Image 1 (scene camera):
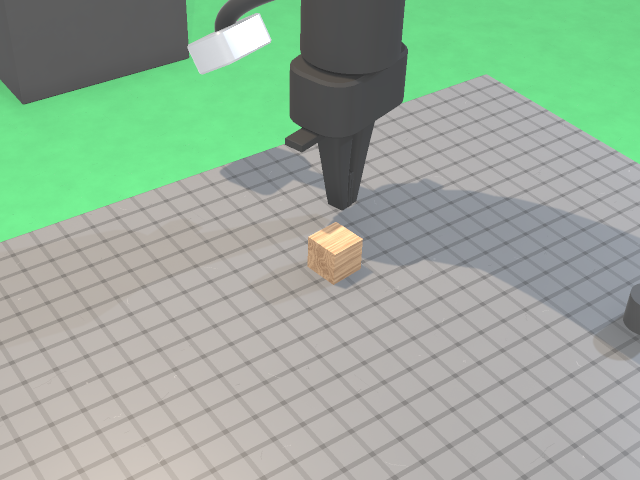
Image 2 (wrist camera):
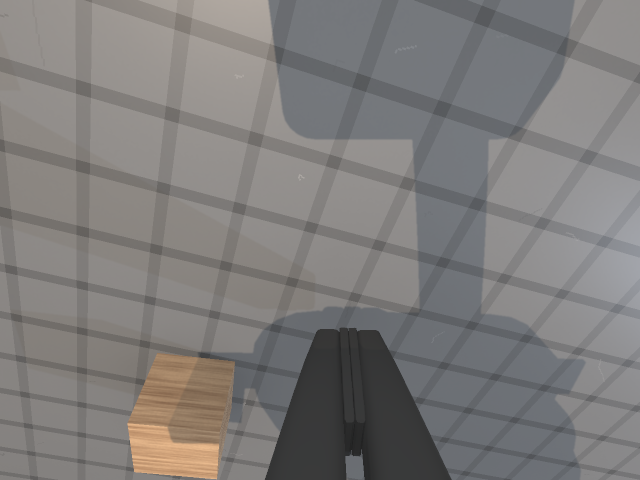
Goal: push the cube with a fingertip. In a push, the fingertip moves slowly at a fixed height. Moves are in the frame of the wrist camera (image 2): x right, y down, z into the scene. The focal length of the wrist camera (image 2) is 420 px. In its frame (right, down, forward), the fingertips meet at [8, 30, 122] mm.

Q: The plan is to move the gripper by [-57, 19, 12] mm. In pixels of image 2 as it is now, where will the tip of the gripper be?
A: [167, 394]

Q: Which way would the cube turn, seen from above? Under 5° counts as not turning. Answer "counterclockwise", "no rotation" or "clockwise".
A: counterclockwise
